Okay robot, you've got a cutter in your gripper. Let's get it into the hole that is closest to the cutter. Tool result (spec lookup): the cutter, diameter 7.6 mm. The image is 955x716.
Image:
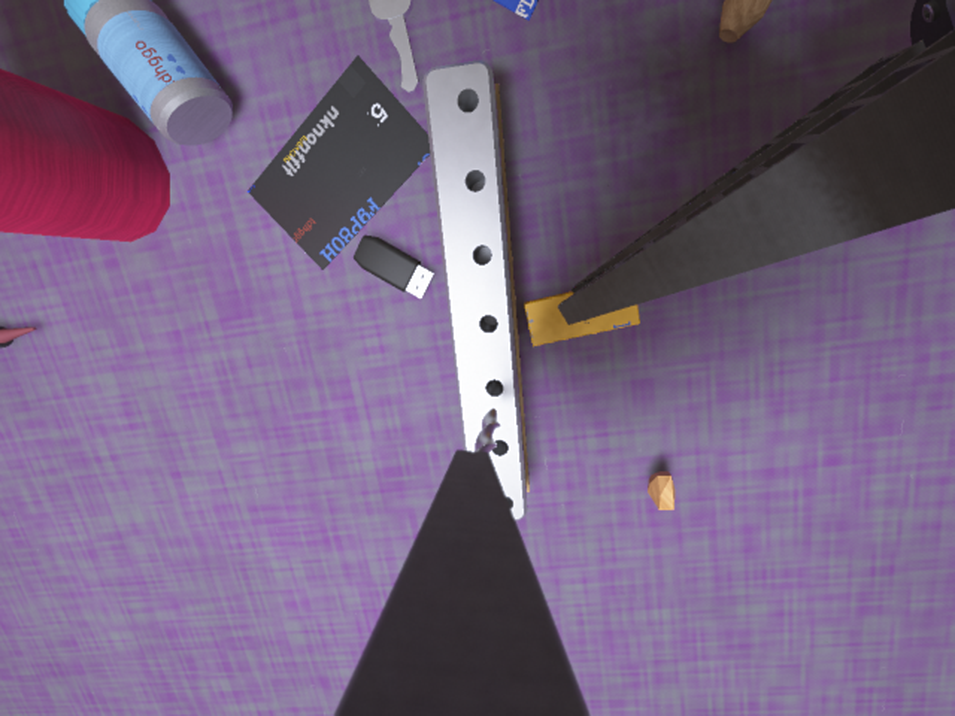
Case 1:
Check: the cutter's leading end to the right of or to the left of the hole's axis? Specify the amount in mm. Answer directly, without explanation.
right, 1.6 mm
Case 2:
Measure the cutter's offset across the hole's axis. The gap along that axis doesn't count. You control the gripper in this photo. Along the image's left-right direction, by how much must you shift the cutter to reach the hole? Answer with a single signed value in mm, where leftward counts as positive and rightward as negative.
+1.6 mm
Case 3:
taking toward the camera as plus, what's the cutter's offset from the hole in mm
-6.2 mm
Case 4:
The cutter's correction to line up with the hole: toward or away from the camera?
Toward
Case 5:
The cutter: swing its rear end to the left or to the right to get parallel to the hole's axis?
right
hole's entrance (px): (494, 388)
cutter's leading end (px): (493, 416)
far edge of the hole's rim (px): (492, 396)
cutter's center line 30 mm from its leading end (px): (485, 446)
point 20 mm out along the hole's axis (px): (491, 403)
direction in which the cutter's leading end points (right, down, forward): [0.13, -0.20, 0.97]
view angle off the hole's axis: 18°
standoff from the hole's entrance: 17.7 mm
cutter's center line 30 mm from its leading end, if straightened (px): (487, 449)
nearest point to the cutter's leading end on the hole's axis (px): (491, 401)
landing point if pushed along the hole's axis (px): (495, 401)
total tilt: 2°
